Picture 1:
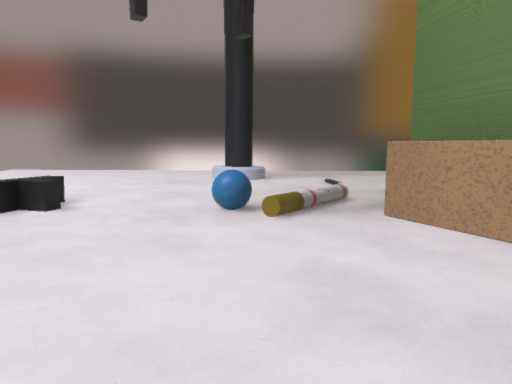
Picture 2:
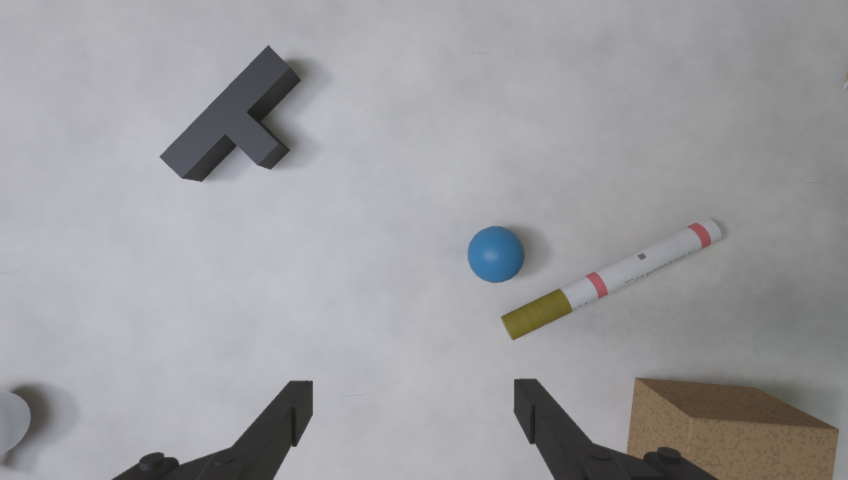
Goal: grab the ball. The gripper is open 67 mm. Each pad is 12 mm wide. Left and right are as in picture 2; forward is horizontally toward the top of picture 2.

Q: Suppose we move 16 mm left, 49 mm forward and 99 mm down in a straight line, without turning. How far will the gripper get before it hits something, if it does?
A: All the way
